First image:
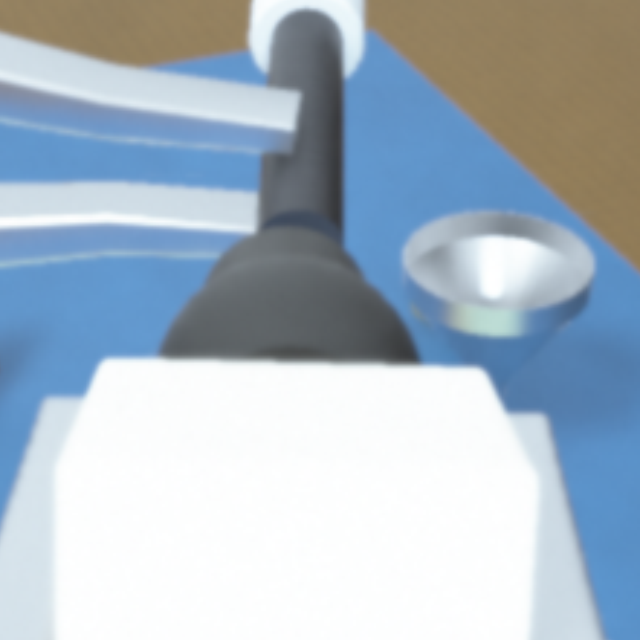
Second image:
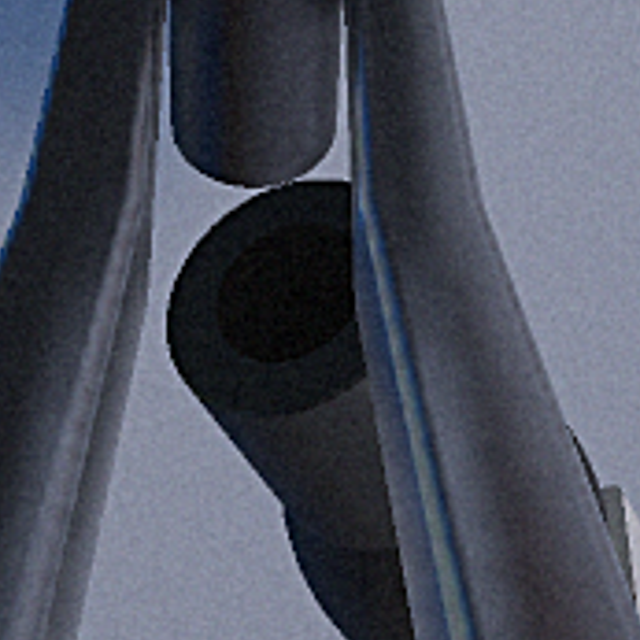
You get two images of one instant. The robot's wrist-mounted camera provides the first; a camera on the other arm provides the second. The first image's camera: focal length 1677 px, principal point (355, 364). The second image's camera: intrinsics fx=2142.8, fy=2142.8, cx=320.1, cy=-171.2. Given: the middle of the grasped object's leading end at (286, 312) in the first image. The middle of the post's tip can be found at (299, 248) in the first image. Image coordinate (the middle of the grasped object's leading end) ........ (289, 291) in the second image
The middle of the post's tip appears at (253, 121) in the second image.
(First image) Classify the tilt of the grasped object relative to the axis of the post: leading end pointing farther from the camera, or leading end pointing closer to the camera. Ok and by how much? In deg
farther, 22.6°

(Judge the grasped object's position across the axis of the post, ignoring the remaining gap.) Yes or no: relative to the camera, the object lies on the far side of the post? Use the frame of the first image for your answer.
No

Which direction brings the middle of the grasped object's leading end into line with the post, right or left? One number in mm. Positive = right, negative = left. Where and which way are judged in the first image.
1

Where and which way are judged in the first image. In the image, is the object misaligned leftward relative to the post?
Yes

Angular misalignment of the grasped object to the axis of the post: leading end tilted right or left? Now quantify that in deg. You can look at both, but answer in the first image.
left, 1.0°

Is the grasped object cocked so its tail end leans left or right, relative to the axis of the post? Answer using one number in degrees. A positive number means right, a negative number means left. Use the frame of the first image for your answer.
1.0
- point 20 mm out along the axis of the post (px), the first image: (295, 338)
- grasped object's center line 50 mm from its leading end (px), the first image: (289, 428)
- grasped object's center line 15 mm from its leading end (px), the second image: (357, 388)
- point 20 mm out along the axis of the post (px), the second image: (251, 287)
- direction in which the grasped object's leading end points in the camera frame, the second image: [-0.36, -0.67, -0.66]
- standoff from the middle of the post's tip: 19 mm
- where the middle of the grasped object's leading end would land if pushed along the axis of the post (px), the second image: (294, 135)
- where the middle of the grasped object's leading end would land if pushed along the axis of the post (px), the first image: (290, 229)

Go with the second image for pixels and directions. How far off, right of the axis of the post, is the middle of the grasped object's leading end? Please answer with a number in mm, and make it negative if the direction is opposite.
3
